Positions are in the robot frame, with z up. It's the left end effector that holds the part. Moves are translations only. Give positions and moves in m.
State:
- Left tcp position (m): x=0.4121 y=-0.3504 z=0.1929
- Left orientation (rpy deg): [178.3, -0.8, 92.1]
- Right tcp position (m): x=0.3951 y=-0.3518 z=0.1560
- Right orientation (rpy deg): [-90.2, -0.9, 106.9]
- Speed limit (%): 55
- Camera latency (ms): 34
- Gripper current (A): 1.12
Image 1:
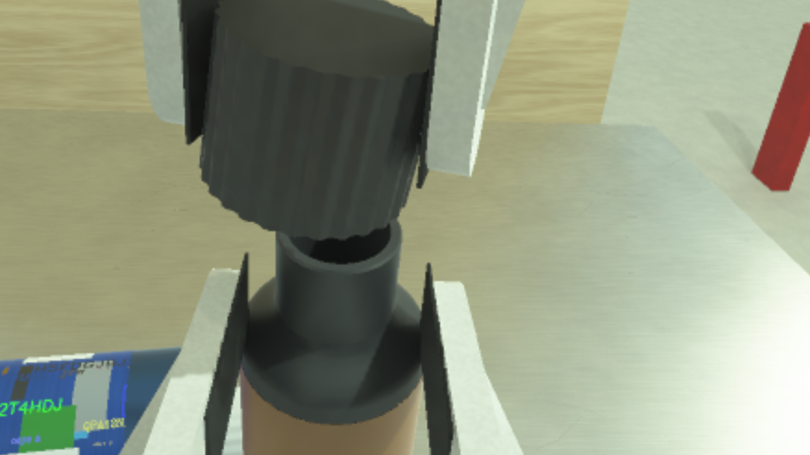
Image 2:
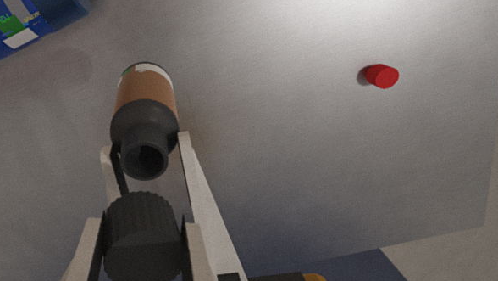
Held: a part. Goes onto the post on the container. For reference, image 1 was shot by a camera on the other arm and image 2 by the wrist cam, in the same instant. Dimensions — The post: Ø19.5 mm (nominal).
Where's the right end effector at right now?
x=0.3951 y=-0.3518 z=0.1560
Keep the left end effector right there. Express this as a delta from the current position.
x=0.0000 y=0.0000 z=0.0000
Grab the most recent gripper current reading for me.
1.12 A
